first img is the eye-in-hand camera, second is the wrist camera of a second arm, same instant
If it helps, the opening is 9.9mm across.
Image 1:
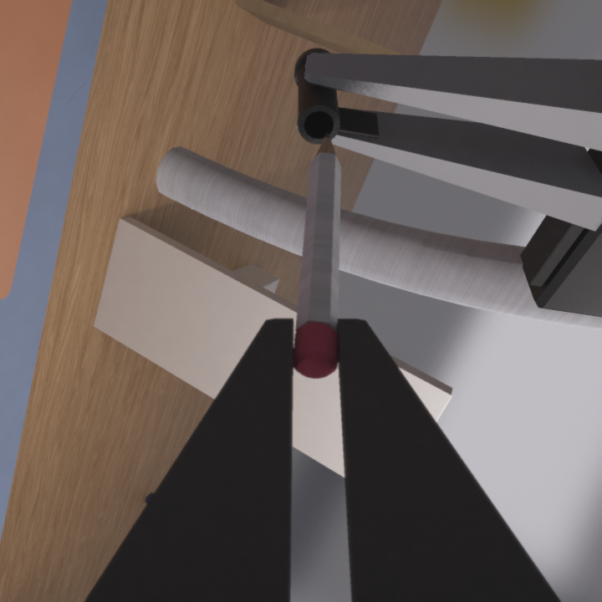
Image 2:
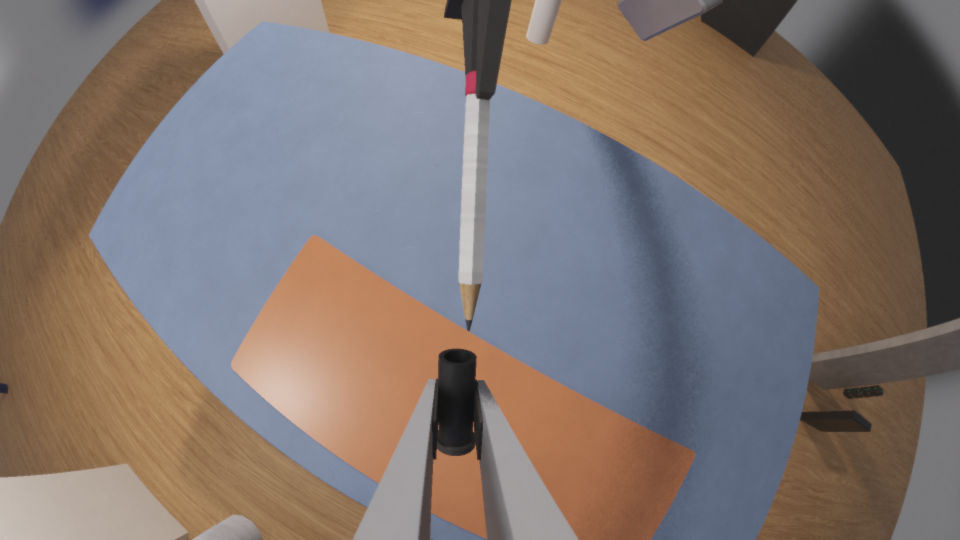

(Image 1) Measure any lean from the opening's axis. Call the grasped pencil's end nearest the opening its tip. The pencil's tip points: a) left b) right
b
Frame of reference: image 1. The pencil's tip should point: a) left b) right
a
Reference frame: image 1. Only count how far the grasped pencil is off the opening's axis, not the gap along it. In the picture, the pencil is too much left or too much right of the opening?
Too much right
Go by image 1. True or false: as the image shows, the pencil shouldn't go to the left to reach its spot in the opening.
False
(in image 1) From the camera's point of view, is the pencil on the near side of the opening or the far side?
The near side.
